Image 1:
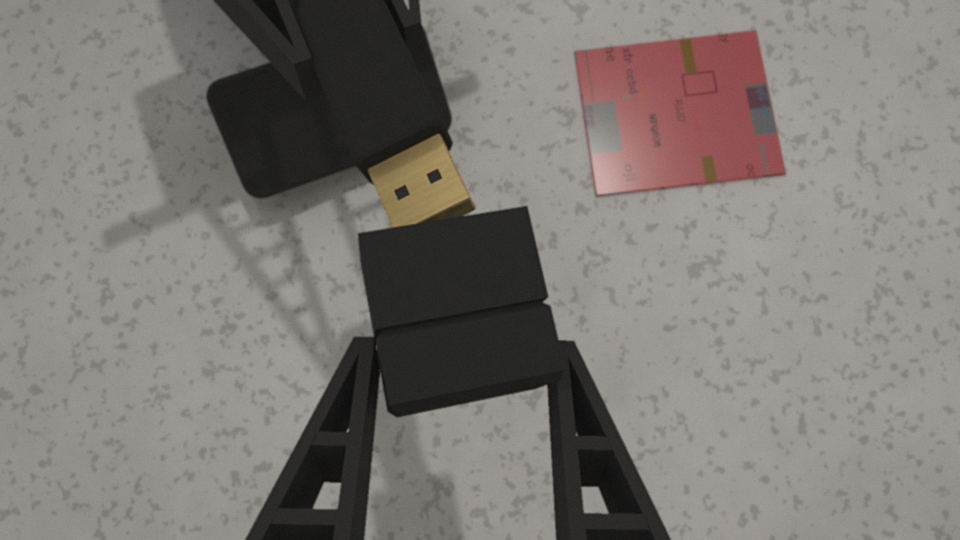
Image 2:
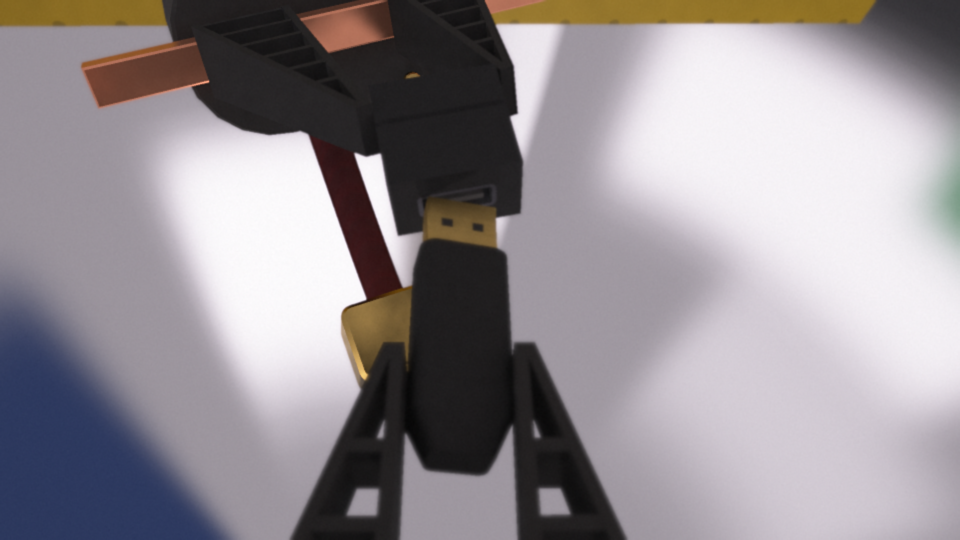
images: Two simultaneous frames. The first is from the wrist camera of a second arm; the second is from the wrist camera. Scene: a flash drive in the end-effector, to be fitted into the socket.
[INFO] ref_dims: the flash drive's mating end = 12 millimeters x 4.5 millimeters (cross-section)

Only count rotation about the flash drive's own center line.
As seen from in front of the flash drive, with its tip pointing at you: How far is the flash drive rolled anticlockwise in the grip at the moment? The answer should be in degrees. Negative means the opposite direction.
13
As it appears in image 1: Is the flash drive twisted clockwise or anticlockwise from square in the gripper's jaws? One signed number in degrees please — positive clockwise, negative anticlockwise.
-13
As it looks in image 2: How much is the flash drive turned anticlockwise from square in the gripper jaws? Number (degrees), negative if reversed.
-13
